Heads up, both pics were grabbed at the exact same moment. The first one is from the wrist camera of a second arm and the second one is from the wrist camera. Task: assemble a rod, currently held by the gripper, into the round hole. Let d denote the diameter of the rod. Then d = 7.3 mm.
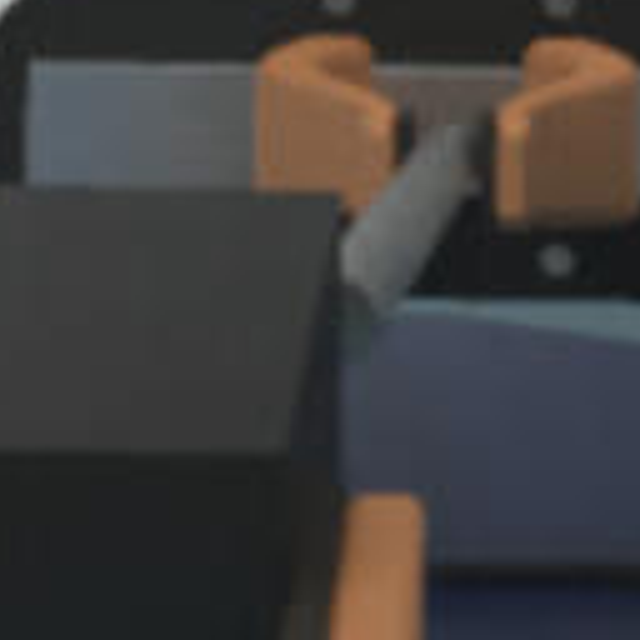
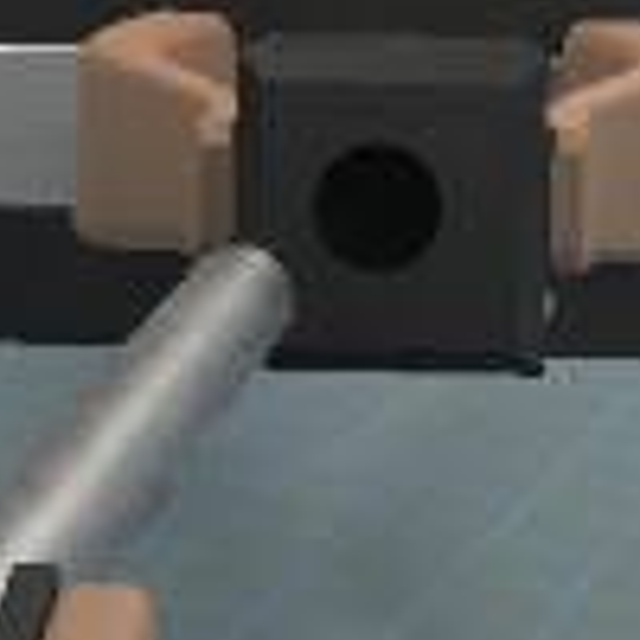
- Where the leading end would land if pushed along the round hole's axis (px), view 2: (256, 266)
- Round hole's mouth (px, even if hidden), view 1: (179, 345)
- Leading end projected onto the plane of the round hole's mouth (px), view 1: (315, 411)
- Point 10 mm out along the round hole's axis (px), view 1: (202, 290)

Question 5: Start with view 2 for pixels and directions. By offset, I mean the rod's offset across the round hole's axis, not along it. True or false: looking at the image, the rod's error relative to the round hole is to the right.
False
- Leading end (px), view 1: (332, 323)
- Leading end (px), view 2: (240, 297)
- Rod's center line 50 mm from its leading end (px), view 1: (426, 190)

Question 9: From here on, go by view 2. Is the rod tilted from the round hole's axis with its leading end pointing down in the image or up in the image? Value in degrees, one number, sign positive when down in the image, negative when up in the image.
-5.9

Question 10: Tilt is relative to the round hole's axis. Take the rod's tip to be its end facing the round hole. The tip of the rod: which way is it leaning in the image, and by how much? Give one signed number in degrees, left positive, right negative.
-7.3°
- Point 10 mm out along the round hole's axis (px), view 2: (376, 224)
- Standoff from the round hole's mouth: 1.52 cm
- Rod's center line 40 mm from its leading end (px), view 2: (77, 503)
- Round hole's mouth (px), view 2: (377, 208)

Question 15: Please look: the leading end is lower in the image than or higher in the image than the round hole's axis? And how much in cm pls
Lower, 0.43 cm
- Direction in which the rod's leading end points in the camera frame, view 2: [0.14, -0.07, 0.99]
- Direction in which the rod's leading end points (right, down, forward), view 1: [-0.13, 0.08, -0.99]
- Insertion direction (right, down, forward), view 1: [-0.01, 0.19, -0.98]
